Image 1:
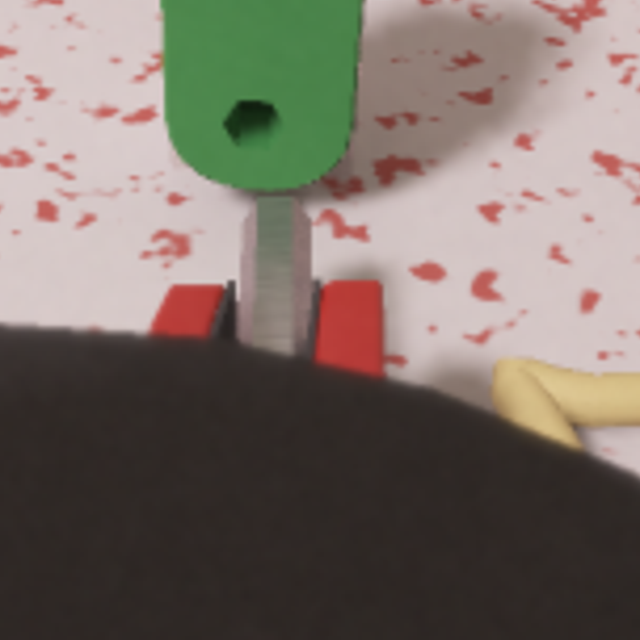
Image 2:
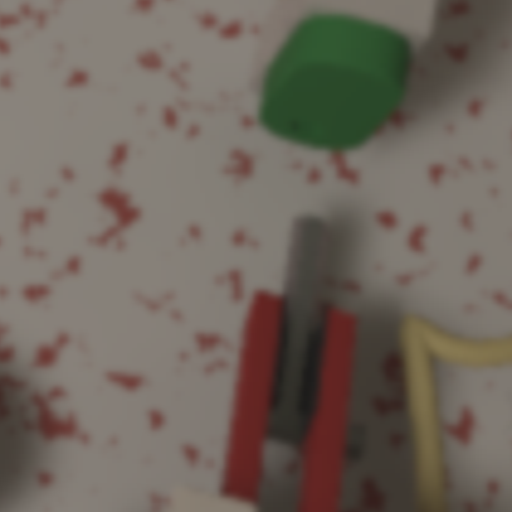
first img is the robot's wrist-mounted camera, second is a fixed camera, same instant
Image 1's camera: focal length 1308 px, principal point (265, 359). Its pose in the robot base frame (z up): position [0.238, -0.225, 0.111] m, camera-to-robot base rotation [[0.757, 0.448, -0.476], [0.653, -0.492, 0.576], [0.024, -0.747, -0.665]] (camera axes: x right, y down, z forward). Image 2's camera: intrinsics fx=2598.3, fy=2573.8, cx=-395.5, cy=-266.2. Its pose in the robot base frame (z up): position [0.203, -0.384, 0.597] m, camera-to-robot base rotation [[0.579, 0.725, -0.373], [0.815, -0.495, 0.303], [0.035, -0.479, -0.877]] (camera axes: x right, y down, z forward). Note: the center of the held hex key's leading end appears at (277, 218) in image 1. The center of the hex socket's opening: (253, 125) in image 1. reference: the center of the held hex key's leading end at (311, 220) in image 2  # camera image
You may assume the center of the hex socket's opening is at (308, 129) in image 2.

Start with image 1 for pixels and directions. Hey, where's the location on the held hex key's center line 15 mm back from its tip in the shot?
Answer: (275, 293)
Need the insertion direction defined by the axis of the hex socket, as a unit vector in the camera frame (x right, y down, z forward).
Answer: [0.05, -0.66, 0.75]
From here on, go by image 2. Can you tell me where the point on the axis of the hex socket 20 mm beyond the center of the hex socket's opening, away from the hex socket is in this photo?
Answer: (294, 206)
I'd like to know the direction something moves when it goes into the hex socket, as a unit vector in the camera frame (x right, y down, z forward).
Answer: [0.29, -0.83, 0.47]
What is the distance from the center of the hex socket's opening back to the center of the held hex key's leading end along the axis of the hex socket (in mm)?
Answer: 22.6
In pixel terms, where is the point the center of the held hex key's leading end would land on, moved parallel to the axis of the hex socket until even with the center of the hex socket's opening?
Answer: (327, 133)
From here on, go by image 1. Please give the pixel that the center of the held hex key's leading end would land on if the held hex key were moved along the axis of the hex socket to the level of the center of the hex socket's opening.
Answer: (284, 123)
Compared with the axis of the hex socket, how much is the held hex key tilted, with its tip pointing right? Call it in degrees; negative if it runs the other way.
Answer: -2.1
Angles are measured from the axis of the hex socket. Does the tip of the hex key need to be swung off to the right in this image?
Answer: Yes.
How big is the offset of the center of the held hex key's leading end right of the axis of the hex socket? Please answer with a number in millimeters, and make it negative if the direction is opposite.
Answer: 4.2
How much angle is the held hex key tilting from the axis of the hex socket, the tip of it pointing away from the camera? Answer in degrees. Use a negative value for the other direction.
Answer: 0.4
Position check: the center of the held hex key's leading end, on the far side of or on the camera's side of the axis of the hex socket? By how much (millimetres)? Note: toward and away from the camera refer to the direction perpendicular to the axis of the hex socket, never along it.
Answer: 0.8 mm to the camera's side
